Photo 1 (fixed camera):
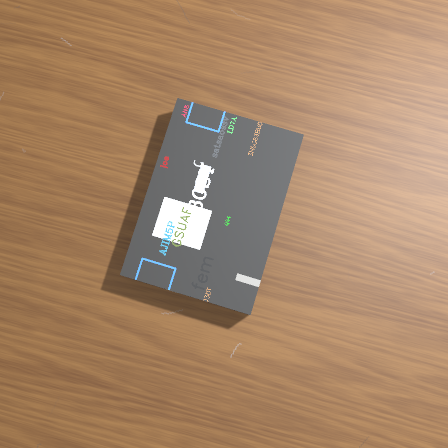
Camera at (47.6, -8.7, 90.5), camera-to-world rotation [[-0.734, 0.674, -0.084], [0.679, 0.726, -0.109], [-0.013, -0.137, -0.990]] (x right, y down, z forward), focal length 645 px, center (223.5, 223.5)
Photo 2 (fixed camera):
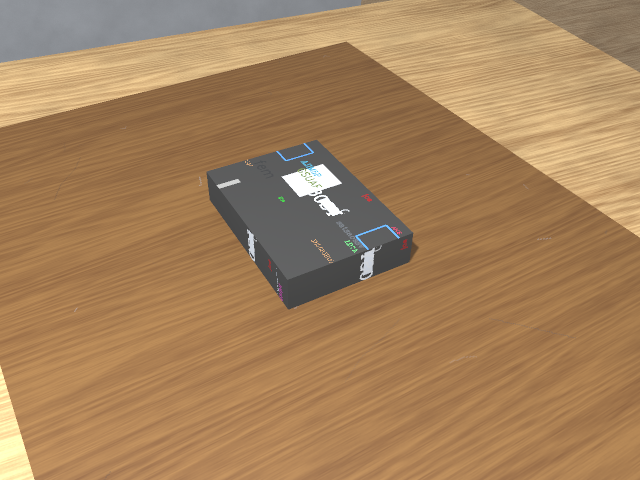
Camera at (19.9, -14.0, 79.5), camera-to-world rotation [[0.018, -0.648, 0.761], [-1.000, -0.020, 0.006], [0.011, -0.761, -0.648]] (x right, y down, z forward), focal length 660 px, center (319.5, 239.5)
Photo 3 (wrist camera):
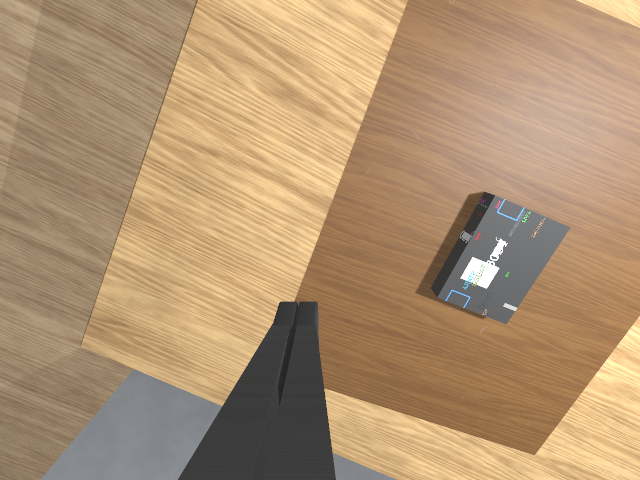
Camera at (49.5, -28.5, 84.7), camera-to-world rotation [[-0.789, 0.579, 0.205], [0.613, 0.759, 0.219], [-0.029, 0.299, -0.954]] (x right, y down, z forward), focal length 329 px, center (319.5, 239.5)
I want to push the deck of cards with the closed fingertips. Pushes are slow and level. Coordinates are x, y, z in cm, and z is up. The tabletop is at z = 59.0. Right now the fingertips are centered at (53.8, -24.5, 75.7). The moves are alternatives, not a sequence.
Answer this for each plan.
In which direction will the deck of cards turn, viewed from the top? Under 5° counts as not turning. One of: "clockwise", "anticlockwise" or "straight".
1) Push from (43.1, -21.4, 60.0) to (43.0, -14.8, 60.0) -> clockwise
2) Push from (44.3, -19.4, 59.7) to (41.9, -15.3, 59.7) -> clockwise
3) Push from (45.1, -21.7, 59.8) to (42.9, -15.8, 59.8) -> clockwise
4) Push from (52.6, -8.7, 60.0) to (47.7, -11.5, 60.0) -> straight
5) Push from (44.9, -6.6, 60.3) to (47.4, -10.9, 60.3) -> clockwise
